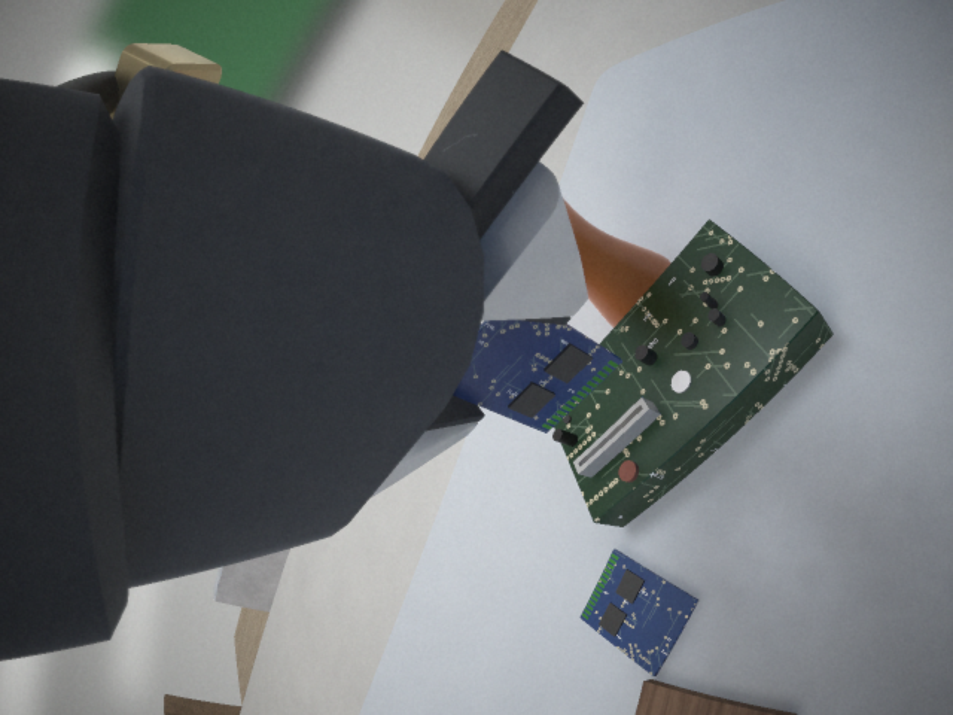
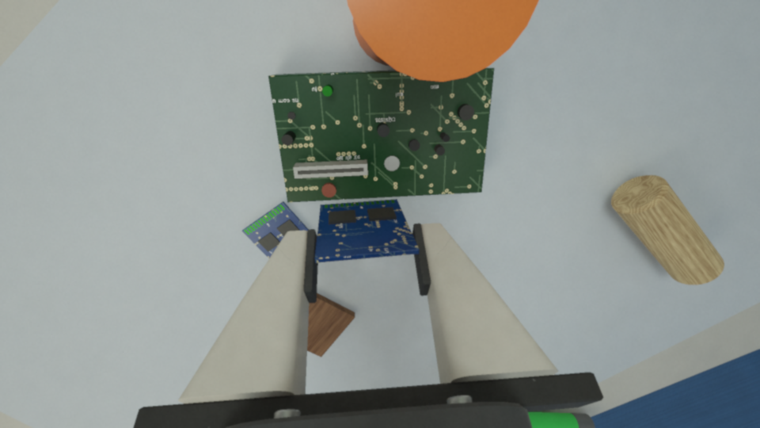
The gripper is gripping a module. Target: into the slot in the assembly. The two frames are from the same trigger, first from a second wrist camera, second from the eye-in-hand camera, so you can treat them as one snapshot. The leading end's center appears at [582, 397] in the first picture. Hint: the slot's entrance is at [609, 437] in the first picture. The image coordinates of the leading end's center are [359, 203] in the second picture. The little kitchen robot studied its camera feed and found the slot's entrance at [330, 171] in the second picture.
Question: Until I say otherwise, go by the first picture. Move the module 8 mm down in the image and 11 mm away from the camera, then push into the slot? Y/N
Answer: No. Tilt the module's back end 3 deg down in the image, pivoting on its leading end. Then make that move, and push it straight in.
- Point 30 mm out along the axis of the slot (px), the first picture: [545, 413]
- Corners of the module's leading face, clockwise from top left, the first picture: [545, 429], [620, 358], [623, 362], [546, 433]
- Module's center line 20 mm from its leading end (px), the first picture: [532, 371]
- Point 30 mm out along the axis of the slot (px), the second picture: [325, 194]
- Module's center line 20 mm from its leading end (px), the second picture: [362, 225]
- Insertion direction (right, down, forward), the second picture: [-0.06, -0.41, 0.91]
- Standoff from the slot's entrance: 29 mm
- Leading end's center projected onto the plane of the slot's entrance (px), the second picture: [358, 180]
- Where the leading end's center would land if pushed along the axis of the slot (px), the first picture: [642, 423]

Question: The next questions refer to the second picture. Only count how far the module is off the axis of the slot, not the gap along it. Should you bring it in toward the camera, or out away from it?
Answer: In toward the camera

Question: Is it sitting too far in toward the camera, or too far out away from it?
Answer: Too far out away from it
